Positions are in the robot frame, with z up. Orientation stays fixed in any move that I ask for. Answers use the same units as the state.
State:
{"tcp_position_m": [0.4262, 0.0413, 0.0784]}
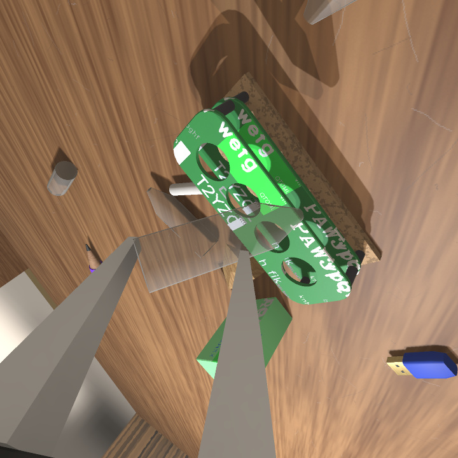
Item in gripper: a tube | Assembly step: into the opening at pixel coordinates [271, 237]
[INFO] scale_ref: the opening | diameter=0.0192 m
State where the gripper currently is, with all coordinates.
[0.4262, 0.0413, 0.0784]
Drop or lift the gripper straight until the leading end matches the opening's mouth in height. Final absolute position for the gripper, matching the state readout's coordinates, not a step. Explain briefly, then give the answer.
Now at [0.4262, 0.0413, 0.0784]
Move by [0.0000, 0.0000, -0.0089]
x: 0.4262 + 0.0000 = 0.4262
y: 0.0413 + 0.0000 = 0.0413
z: 0.0784 - 0.0089 = 0.0695
=> [0.4262, 0.0413, 0.0695]
